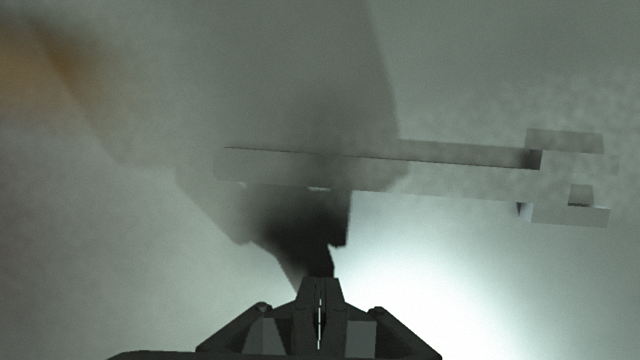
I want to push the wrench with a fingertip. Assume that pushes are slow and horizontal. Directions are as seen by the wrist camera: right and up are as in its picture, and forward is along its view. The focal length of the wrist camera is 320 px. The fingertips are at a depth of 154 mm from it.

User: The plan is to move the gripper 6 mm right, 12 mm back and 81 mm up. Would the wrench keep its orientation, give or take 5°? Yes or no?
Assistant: No
